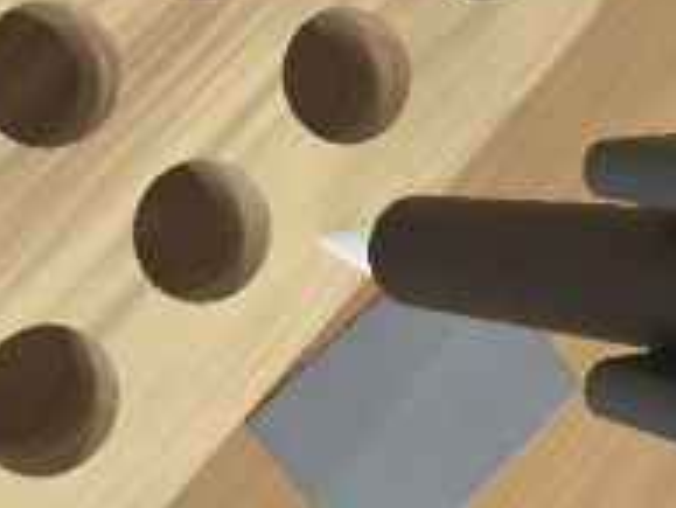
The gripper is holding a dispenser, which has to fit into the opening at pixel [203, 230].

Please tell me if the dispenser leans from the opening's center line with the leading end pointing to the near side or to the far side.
Near side

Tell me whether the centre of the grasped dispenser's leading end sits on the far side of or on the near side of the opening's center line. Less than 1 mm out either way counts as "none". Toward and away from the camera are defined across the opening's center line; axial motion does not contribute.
Far side
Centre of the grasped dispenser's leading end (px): (324, 240)
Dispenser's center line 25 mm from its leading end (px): (425, 251)
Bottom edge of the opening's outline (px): (189, 303)
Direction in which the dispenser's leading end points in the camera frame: [-0.44, 0.08, 0.89]
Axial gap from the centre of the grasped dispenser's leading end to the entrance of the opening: 1 mm
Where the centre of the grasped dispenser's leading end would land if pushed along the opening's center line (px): (320, 239)
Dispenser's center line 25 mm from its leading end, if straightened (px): (412, 255)
